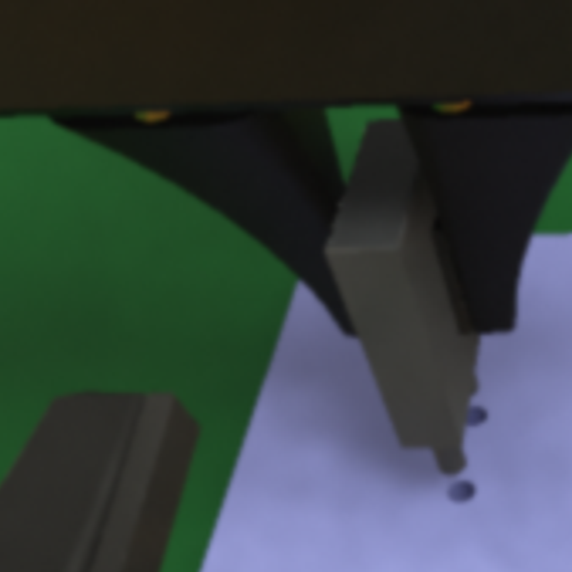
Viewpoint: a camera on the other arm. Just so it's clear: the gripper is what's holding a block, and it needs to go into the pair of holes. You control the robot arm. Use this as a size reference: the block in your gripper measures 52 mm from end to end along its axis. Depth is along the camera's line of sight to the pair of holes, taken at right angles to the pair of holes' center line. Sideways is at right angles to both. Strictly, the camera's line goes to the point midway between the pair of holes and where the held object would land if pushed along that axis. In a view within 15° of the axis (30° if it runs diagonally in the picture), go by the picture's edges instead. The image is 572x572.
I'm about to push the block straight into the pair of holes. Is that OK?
Yes. It's lined up and straight, so slide it straight in.

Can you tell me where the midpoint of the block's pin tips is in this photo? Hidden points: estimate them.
[460, 428]

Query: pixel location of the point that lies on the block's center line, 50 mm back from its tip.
[385, 192]

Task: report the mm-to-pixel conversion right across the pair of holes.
5.6

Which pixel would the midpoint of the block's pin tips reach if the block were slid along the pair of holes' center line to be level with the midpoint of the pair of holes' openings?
[468, 452]

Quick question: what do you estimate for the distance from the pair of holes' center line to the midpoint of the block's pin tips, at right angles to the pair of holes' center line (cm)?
0.0 cm
